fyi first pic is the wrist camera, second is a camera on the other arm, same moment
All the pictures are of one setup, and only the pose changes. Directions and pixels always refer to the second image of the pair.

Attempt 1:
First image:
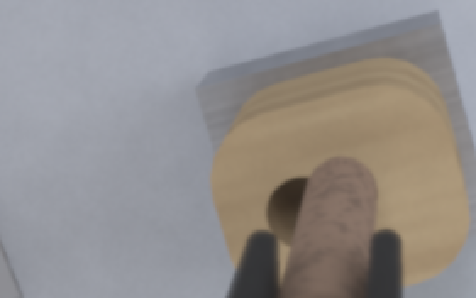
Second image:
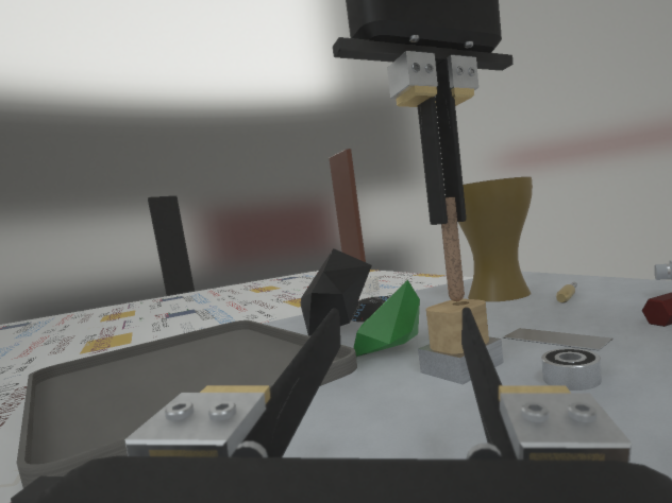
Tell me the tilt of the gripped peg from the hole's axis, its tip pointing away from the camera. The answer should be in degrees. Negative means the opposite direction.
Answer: 0
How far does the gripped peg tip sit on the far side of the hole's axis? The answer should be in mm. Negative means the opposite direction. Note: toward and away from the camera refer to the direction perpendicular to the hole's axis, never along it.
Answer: -7
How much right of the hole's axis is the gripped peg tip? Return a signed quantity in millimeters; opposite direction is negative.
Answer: -2
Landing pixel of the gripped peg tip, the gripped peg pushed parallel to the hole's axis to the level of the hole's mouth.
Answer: (457, 306)
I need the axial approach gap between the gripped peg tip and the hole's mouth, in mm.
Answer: 3

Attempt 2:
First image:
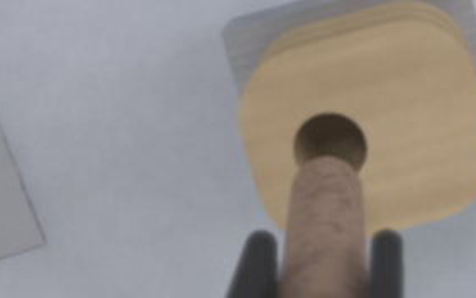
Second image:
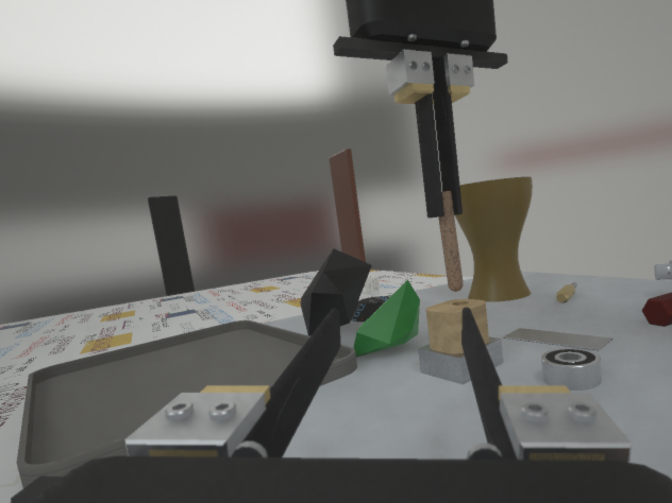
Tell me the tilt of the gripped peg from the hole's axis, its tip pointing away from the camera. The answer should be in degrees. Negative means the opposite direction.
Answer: +1
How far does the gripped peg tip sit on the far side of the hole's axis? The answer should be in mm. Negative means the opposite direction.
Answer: +3
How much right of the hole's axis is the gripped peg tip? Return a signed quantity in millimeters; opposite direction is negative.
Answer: -2
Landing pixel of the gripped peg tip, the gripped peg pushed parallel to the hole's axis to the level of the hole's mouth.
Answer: (457, 302)
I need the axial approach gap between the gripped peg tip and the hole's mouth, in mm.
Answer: 7

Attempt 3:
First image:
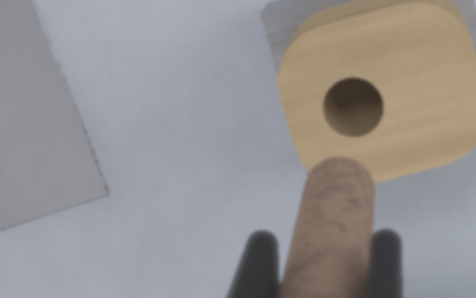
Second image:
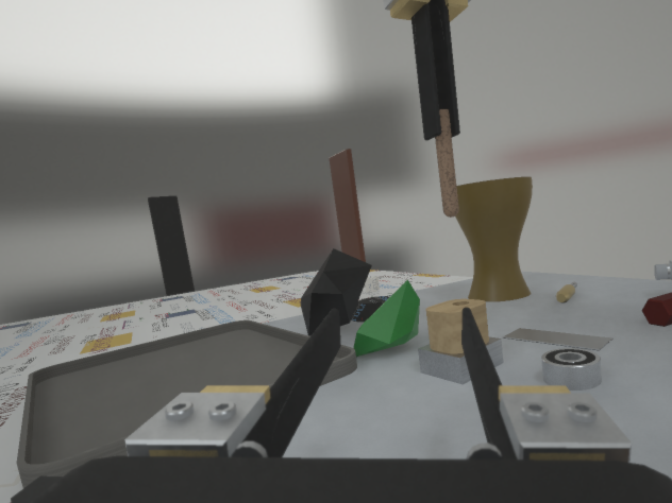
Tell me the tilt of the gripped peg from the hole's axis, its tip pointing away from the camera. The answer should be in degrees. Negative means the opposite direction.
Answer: 0
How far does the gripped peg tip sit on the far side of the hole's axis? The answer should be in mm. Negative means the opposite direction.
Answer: 0
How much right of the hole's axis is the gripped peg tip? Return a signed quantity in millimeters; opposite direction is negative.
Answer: 0
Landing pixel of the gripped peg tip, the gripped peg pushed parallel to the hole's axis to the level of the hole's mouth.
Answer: (460, 303)
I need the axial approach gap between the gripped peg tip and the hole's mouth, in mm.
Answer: 53

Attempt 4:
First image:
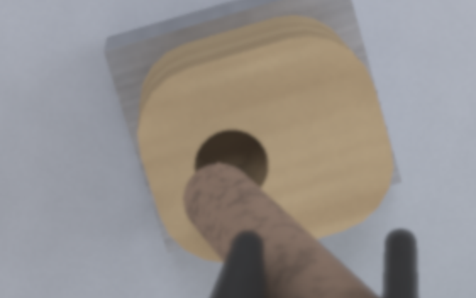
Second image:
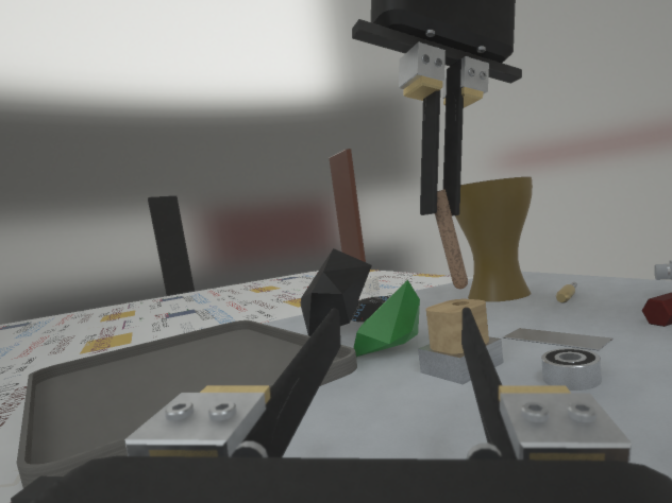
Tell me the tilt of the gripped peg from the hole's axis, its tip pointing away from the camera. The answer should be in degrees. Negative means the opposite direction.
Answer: +6
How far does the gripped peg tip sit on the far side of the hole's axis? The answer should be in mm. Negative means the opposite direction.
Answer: +3
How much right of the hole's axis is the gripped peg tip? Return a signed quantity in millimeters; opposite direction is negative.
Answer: +2
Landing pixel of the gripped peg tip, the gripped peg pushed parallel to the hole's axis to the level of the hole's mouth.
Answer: (463, 302)
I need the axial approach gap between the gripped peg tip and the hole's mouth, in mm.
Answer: 9

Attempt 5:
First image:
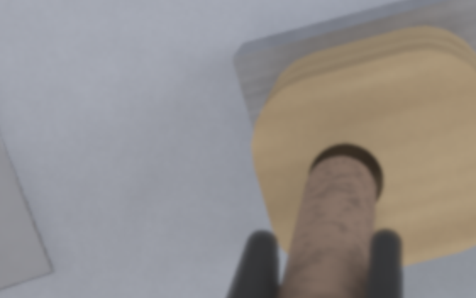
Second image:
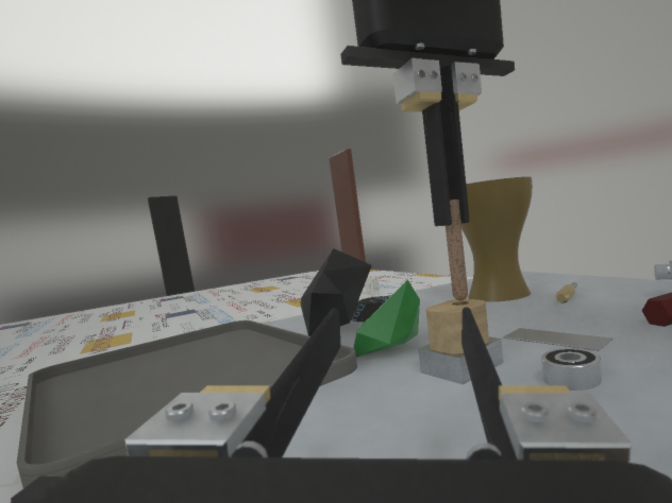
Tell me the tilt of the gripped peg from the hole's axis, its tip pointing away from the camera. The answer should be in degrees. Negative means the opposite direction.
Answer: 0
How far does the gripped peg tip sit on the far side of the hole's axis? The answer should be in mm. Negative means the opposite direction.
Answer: 0
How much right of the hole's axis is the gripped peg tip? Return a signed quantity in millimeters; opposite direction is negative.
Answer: 0
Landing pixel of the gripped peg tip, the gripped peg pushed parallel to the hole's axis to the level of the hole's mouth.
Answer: (461, 303)
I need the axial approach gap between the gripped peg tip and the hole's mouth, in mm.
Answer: 2
